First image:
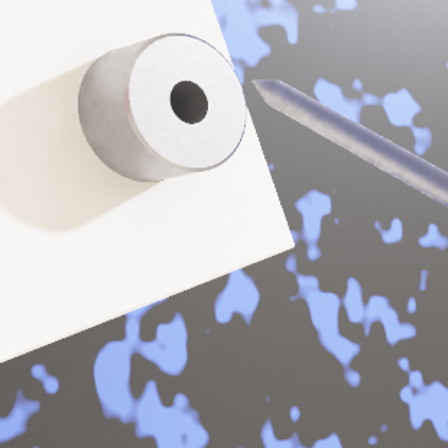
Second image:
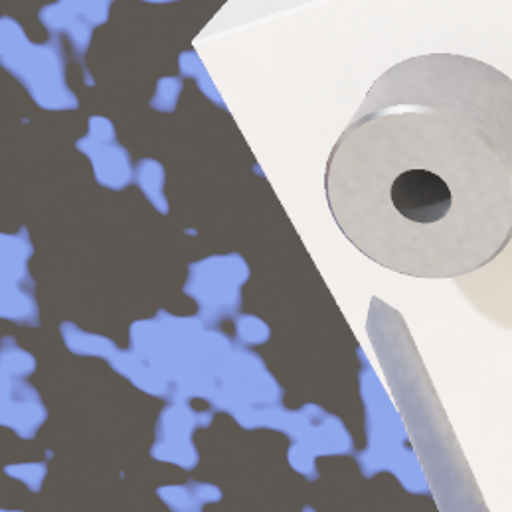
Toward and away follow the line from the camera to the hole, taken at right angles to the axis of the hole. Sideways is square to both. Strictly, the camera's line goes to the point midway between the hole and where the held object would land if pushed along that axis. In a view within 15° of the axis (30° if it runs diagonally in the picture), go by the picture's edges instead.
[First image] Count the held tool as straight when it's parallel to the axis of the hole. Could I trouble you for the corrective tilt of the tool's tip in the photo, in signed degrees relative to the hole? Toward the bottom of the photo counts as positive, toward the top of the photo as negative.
+24°

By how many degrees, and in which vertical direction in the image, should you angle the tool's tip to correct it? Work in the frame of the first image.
24° down

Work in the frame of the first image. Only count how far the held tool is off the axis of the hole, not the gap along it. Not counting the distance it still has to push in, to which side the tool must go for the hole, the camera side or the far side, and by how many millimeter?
To the far side, 1 mm.

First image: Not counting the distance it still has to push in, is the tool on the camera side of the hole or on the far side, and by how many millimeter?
On the camera side, 1 mm.
